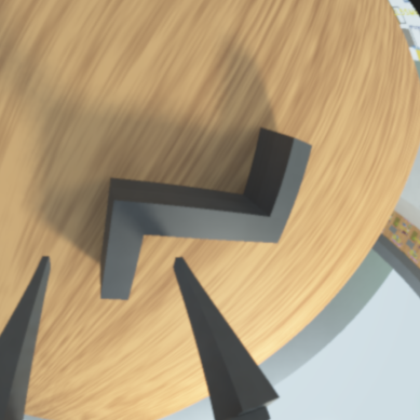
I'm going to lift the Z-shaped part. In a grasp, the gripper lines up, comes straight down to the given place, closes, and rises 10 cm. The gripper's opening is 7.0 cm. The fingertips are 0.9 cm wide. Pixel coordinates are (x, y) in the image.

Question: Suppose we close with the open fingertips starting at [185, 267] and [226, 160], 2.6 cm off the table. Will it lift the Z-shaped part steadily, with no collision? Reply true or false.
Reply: true
